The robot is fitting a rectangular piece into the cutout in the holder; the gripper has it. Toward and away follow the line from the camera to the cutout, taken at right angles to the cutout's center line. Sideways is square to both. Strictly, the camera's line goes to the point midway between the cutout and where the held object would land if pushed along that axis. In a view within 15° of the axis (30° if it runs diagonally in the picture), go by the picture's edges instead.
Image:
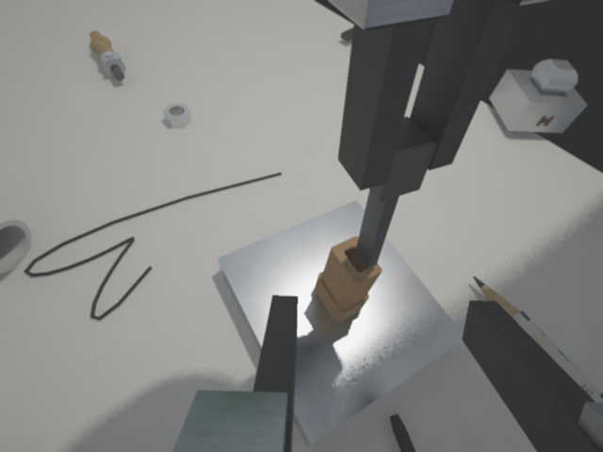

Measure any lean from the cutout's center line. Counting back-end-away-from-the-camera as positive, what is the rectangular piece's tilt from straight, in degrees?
2 degrees
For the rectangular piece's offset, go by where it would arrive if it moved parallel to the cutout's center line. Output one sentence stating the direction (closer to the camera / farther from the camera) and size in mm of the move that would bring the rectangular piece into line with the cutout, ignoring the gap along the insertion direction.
Move it 2.4 mm closer to the camera.
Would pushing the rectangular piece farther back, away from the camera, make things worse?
Yes
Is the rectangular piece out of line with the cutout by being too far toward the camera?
No
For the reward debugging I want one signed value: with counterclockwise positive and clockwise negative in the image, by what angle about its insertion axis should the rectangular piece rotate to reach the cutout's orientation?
8°
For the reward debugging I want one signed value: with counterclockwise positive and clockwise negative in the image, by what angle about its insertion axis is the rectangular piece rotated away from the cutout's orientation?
-8°
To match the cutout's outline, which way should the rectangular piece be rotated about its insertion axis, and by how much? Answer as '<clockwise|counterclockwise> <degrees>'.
counterclockwise 8
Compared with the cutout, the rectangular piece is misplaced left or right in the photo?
Right
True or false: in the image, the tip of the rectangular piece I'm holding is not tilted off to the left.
True
